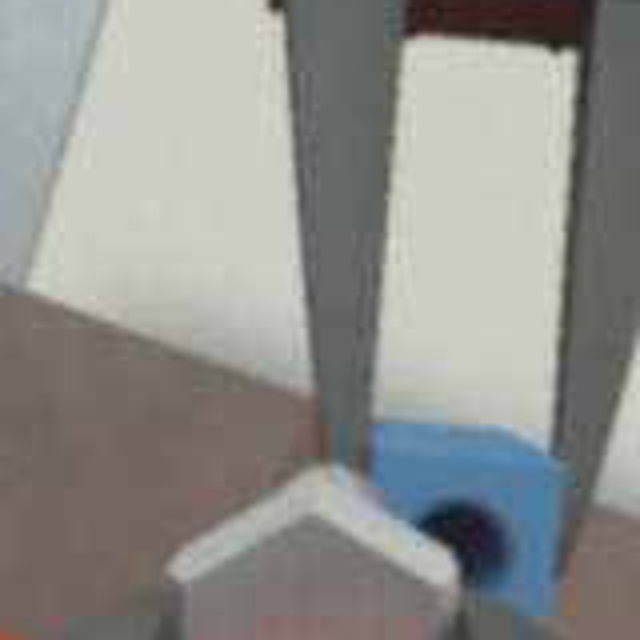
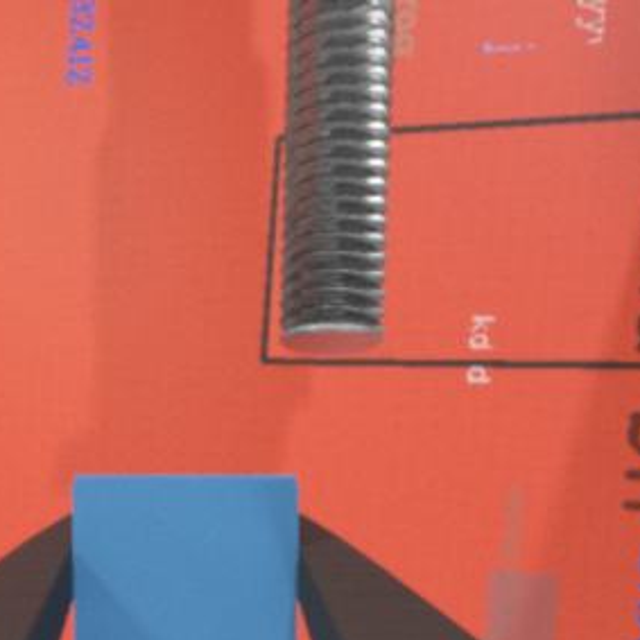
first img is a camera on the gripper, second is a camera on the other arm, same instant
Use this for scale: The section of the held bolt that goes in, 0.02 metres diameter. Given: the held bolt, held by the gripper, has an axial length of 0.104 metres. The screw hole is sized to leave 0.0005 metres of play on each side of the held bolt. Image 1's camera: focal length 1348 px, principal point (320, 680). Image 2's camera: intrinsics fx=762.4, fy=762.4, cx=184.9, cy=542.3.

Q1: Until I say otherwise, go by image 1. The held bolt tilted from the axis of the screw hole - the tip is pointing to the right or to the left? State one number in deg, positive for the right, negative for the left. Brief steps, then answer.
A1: Tip at (329, 519)
50 mm back along its center line: (323, 568)
If it were straight, that would be at (332, 567)
The difference has a component of 9.3 px to the left
At about 6.87 px/mm, that's 9.3 / 6.87 = 1.4 mm
Its back end leans asin(1.4 / 50) = 2° that way, so its tip points to the right
Final answer: +2
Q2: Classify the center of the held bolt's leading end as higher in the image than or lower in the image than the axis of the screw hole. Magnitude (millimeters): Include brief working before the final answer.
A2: Tip at (329, 519), screw hole at (455, 559)
Gap along the axis ≈ 25.1 mm
Pushed straight in, it lands at (328, 501)
Its miss has a component of 58.1 px toward the top of the picture
Scale that way ≈ 4.96 px/mm
Offset = 58.1 / 4.96 = 11.7 mm
Final answer: Higher, 11.7 mm
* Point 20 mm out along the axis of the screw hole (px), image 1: (466, 577)
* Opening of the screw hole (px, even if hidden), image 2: (187, 481)
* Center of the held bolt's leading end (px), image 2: (330, 343)
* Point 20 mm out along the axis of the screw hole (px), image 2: (187, 380)
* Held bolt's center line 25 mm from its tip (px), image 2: (334, 208)
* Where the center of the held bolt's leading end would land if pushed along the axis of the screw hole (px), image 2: (330, 478)
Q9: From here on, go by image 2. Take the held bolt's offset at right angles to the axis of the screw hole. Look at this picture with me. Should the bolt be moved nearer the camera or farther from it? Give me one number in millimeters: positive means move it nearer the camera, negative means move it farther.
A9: -6.9 mm
